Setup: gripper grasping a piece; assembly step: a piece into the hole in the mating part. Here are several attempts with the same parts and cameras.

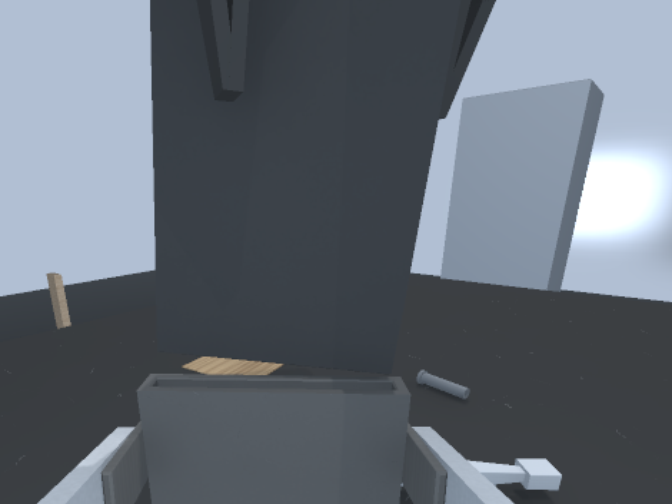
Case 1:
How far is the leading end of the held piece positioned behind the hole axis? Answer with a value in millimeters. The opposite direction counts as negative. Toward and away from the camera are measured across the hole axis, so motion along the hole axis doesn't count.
4.5
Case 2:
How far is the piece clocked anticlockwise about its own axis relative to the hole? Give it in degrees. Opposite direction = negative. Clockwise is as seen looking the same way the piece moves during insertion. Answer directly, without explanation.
-1.2
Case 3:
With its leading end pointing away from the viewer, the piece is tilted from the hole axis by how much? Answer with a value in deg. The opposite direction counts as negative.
0.3
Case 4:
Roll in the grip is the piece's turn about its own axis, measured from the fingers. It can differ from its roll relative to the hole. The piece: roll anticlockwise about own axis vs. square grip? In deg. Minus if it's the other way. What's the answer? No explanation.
-19.7
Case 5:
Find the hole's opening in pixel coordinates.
(271, 383)
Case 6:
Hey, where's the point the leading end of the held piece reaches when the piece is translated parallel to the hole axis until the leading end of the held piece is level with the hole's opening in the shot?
(272, 374)

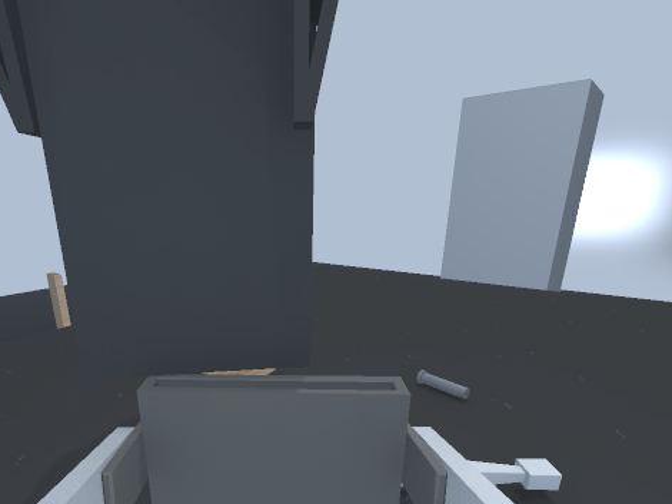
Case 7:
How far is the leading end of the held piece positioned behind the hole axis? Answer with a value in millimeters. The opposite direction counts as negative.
9.0
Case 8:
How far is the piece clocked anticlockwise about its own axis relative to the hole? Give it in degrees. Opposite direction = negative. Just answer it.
9.7
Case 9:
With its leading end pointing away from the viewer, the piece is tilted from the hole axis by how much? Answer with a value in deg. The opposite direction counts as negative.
0.0
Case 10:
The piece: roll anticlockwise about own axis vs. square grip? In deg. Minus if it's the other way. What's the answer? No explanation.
9.7
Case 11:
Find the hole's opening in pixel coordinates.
(271, 383)
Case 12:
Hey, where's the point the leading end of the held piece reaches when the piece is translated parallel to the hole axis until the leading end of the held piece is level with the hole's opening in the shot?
(200, 370)

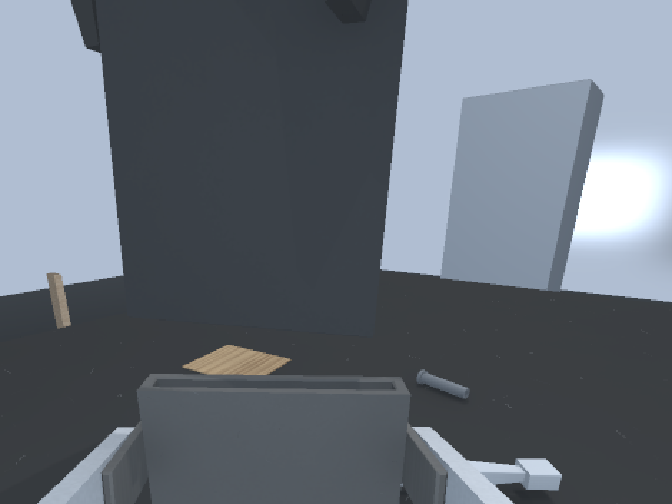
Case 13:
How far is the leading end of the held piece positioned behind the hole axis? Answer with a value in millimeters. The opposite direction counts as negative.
0.6
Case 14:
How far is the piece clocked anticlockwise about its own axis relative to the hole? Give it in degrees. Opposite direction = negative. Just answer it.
-9.6
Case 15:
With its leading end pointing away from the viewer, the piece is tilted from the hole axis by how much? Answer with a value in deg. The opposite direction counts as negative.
0.3
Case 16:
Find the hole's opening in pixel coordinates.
(271, 383)
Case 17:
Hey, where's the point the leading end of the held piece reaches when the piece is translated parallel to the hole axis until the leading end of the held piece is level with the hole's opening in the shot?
(246, 382)
